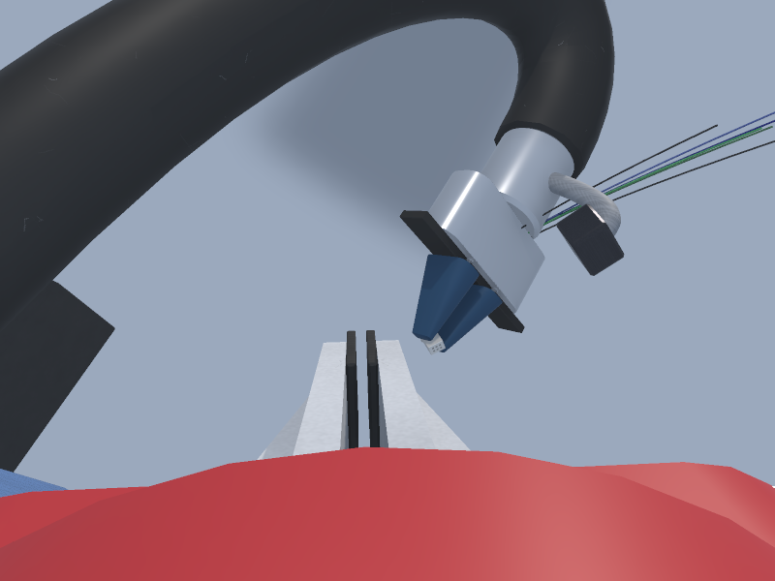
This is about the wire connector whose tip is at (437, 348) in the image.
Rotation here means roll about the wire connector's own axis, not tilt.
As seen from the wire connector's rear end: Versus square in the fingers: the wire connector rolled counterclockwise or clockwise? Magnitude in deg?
counterclockwise, 18°
